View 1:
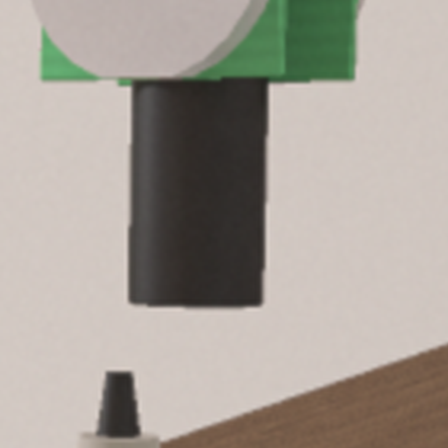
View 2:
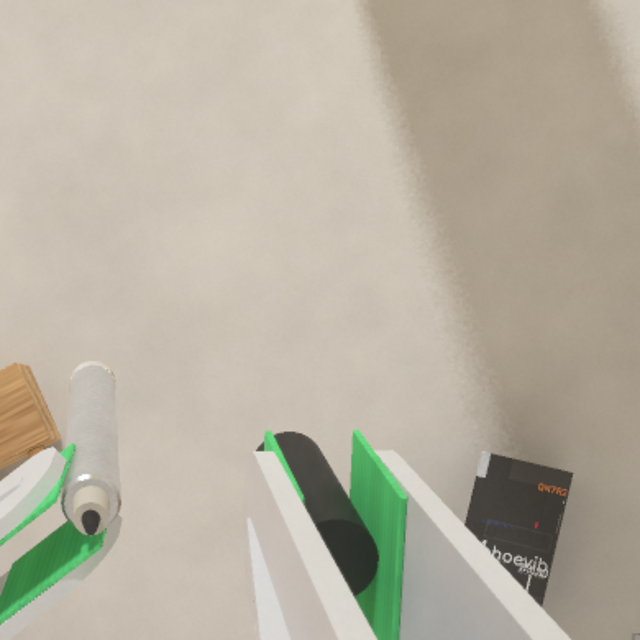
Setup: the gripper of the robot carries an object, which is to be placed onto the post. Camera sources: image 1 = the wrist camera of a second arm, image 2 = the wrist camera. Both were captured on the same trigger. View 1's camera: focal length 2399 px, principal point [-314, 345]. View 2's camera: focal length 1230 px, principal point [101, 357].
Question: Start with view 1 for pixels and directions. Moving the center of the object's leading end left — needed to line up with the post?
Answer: yes
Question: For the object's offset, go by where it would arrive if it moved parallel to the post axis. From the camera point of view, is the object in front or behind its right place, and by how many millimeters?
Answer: Behind, 34.2 mm
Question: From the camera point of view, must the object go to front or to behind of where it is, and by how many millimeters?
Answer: To front, 34.2 mm
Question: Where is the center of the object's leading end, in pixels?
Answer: [195, 304]
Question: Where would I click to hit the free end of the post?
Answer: [119, 371]
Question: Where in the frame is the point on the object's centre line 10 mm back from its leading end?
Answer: [197, 192]
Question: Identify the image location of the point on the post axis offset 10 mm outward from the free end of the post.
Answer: [121, 240]
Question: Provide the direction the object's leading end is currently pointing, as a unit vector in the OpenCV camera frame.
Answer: [-0.01, 1.00, 0.07]
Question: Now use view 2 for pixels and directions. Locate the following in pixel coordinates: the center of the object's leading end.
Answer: [287, 465]
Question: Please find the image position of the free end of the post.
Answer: [90, 529]
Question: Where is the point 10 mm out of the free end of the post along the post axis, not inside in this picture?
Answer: [90, 552]
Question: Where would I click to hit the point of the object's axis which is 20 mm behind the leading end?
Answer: [308, 509]
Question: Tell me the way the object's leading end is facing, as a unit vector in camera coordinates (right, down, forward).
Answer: [-0.01, -0.24, 0.97]
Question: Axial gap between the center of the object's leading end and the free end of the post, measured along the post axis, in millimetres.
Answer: 3.1 mm
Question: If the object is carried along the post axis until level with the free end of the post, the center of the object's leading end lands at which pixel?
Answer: [284, 459]
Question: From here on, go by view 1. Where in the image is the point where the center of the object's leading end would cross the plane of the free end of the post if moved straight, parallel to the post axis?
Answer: [194, 339]
